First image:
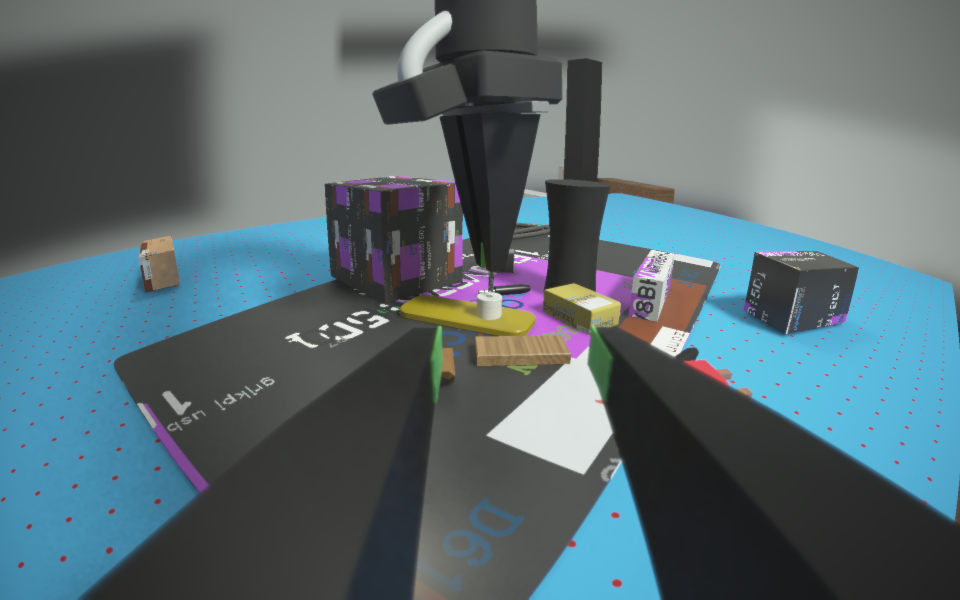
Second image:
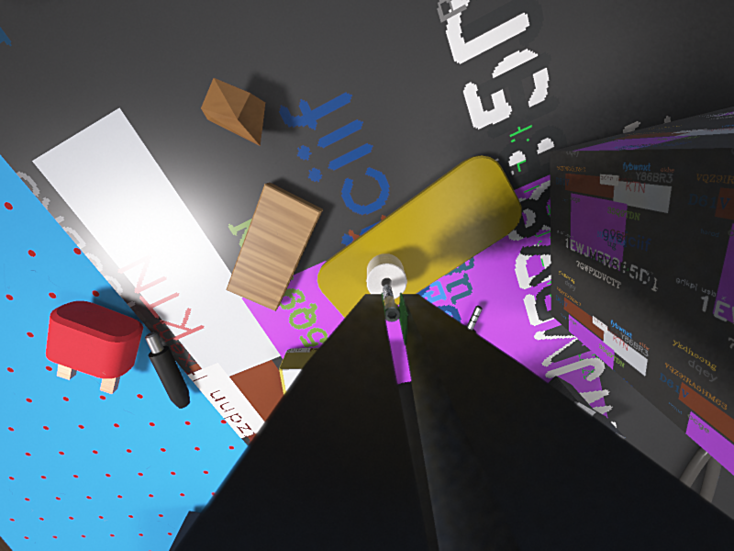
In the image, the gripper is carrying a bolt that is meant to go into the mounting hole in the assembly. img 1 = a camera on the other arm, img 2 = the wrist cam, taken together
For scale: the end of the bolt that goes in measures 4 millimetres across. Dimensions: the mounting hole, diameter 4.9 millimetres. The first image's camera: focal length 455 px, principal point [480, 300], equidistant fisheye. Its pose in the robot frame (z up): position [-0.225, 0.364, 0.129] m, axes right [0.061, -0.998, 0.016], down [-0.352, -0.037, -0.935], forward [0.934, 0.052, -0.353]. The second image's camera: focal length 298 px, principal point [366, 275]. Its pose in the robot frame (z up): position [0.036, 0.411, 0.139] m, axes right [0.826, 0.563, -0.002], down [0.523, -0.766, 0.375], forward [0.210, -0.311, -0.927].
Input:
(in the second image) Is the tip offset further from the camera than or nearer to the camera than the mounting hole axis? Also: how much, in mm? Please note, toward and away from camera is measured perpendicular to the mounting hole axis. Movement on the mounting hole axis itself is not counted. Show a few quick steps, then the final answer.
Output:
The second image: tip at [387, 288], mounting hole at [386, 282]
The first image: tip at [490, 291], mounting hole at [489, 296]
Let g be the gap along the axis, d the offset away from the second image's camera, and s the offset to the right in the second image
s ≈ -0.2 mm
In the second image it looks 2.3 mm out along the axis: 0.4 g + 0.92 d = 2.3
In the first image it looks 3.3 mm out along the axis: 0.94 g + 0.23 d + 0.26 s = 3.3
Solving: g = 3.3 mm, d = 1.1 mm
Answer: 1.1 mm further
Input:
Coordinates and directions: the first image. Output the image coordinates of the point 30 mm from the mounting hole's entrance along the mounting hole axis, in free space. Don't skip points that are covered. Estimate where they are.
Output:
[490, 254]
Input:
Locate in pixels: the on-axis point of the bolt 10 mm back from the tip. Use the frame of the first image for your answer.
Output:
[491, 277]
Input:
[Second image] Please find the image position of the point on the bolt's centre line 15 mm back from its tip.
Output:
[390, 304]
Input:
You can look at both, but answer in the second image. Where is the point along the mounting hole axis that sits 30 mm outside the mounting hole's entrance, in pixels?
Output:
[392, 318]
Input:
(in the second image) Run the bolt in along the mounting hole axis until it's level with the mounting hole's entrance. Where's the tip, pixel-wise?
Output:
[386, 285]
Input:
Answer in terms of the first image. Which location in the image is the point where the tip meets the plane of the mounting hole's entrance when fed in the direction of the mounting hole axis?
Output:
[490, 295]
